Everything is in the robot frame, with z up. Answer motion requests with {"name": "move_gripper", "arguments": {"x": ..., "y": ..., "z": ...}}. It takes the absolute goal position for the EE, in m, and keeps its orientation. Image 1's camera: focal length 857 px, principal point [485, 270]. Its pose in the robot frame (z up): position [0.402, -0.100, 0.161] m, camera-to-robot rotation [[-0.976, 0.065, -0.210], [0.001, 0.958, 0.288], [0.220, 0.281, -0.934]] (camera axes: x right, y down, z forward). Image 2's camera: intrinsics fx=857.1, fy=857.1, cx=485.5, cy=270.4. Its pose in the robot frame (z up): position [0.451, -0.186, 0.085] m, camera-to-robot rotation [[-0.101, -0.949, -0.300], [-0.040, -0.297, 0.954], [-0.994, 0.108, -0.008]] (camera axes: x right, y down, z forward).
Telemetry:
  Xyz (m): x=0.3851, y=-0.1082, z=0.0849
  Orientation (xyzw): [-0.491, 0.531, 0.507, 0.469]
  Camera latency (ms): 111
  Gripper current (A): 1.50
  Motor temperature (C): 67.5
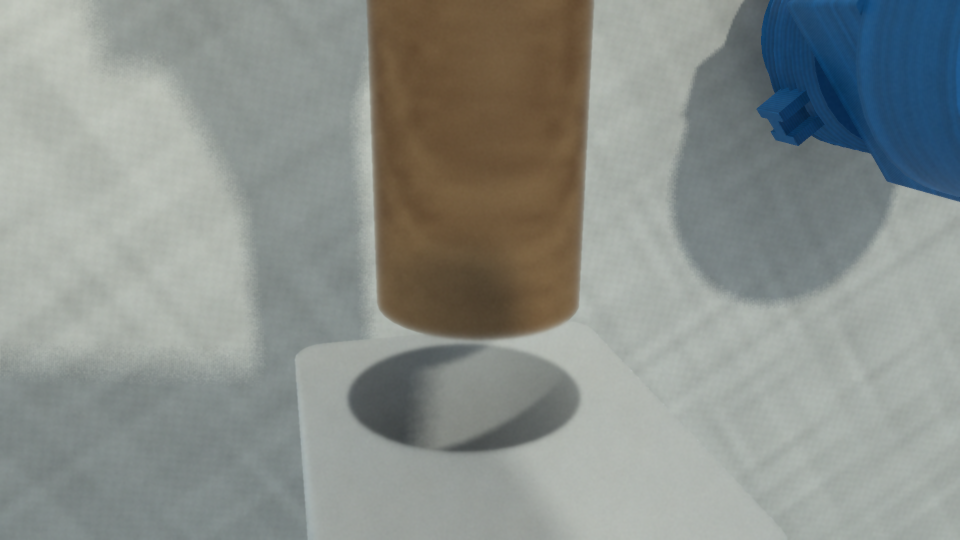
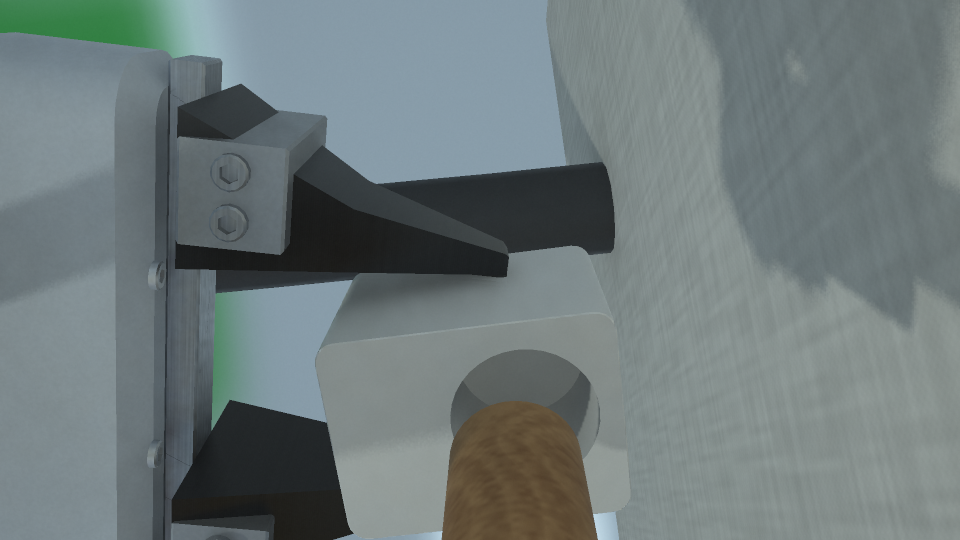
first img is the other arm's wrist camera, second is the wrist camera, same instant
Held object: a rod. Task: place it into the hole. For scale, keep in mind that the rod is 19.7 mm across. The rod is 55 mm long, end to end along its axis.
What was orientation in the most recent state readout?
[-0.491, 0.531, 0.507, 0.469]
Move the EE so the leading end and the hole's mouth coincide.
{"name": "move_gripper", "arguments": {"x": 0.3861, "y": -0.0972, "z": 0.0824}}
